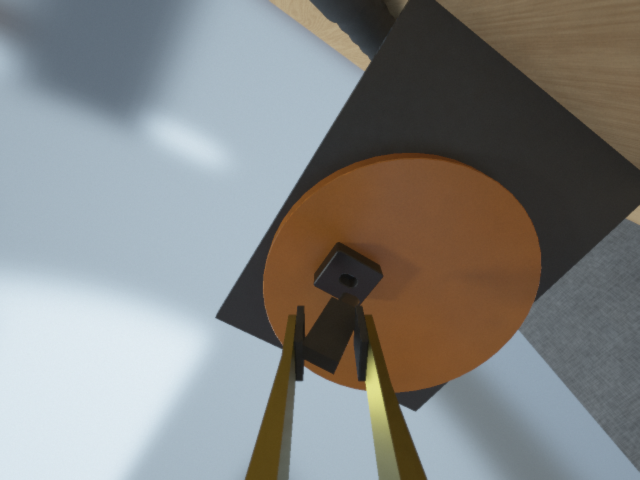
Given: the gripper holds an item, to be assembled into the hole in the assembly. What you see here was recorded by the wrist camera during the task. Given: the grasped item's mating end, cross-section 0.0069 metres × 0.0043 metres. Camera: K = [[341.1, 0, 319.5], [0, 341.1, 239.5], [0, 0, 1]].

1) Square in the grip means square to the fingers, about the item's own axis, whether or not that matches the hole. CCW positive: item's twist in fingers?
-16°
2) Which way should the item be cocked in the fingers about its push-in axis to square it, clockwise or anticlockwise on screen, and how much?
anticlockwise, 16°
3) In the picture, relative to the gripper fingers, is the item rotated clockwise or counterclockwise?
It's rotated clockwise.
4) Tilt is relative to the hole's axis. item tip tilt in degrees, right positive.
19
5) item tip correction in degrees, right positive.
-19
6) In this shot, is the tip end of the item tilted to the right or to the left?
It's tilted to the right.
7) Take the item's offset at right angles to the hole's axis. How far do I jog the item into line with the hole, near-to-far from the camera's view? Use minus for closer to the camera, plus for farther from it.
+1.2 mm
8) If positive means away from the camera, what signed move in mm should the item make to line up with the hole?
+1.2 mm
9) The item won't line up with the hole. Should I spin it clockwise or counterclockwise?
Spin it 16° clockwise.
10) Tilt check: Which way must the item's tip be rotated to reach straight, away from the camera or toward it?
The tip must be rotated 7° toward the camera.
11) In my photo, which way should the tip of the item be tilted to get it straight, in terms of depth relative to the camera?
Toward the camera
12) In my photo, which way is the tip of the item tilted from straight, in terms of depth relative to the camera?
Away from the camera
